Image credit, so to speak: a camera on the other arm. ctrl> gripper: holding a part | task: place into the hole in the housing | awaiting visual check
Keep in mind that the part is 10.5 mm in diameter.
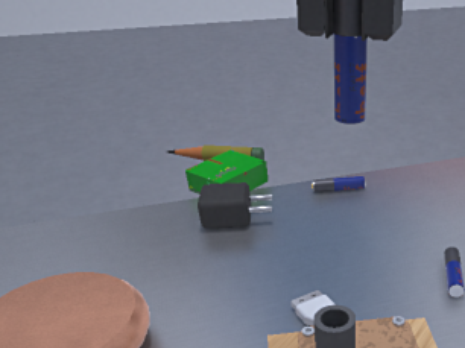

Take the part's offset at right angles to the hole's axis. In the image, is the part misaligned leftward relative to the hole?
No

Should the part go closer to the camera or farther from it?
Closer
